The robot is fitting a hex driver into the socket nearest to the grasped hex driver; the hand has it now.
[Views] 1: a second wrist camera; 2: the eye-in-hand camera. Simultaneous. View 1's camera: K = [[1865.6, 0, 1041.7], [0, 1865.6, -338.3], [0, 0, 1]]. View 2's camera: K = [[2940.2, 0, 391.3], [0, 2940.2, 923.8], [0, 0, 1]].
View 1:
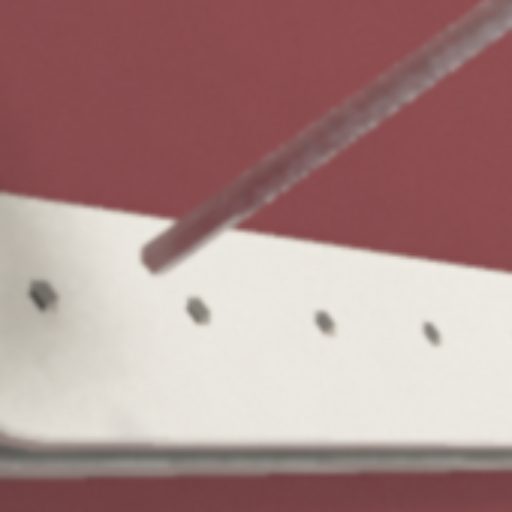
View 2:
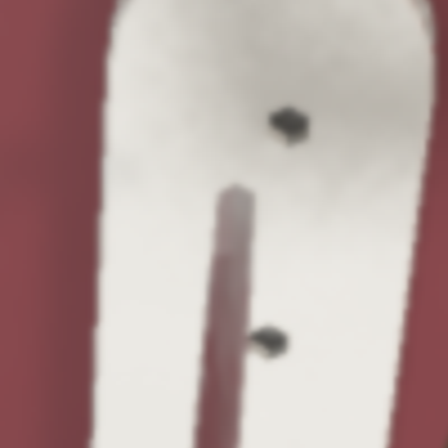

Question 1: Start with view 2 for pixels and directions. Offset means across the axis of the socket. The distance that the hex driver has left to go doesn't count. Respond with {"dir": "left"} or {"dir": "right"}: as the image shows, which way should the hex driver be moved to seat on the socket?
{"dir": "right"}
